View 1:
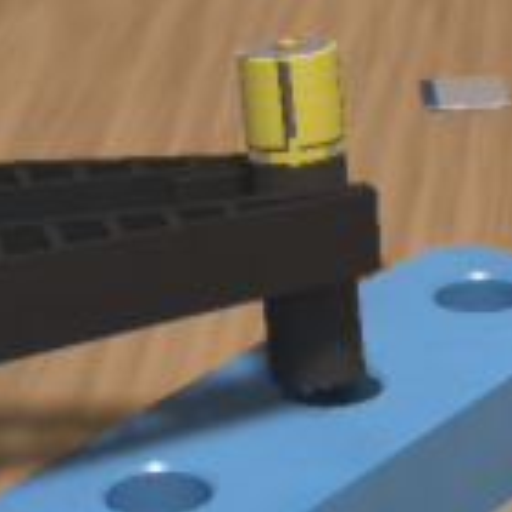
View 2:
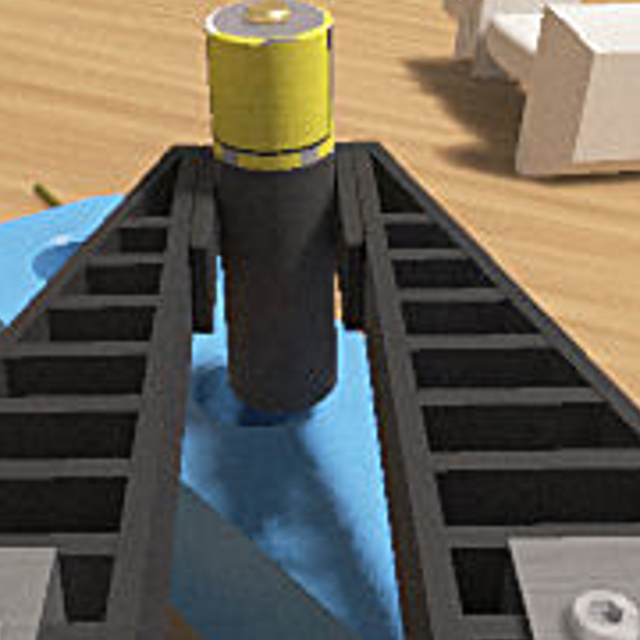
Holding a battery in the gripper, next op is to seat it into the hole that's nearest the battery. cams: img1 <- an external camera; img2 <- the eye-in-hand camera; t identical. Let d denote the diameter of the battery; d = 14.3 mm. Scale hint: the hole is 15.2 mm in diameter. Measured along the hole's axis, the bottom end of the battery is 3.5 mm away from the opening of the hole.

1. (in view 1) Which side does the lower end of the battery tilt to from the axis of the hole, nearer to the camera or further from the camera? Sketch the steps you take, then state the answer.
If it were straight, the battery would be seen about 66° from end-on
It's seen about 72° from end-on
Its top leans 72 - 66 = 6° further from the camera, so its lower end points nearer to the camera
Final answer: nearer

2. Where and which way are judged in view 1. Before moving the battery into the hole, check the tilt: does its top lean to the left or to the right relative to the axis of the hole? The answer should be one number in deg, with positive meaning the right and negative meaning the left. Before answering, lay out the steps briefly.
Lower end at (318, 375)
50 mm back along its center line: (286, 47)
If it were straight, that would be at (304, 55)
The difference has a component of 18.0 px to the left
At about 7.06 px/mm, that's 18.0 / 7.06 = 2.5 mm
Its top leans asin(2.5 / 50) = 3° that way, so its lower end points to the right
Final answer: -3

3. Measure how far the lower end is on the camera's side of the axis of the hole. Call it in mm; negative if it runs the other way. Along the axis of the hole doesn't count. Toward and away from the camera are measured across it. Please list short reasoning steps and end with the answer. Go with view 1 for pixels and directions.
View 1: lower end at (318, 375), hole at (331, 383)
View 2: lower end at (283, 380), hole at (251, 388)
Let g be the gap along the axis, d the offset away from view 1's camera, and s the offset to the right in view 1
s ≈ -1.9 mm
In view 1 it looks 1.4 mm out along the axis: 0.91 g + 0.42 d = 1.4
In view 2 it looks 4.0 mm across the axis (right is positive): -0.98 d + 0.18 s = 4.0
Solving: g = 3.6 mm, d = -4.4 mm
Final answer: +4.4
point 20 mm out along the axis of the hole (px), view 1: (326, 262)
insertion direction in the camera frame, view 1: [0.07, 0.90, 0.43]
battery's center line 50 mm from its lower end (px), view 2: (268, 17)
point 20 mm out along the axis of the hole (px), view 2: (263, 258)
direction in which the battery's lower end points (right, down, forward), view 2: [0.04, 0.89, 0.46]
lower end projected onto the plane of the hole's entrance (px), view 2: (281, 402)
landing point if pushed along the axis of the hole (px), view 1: (318, 396)

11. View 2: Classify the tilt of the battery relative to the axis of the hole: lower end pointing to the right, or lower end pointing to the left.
right

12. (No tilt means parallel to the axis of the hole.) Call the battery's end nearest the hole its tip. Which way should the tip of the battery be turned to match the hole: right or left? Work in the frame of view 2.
Left
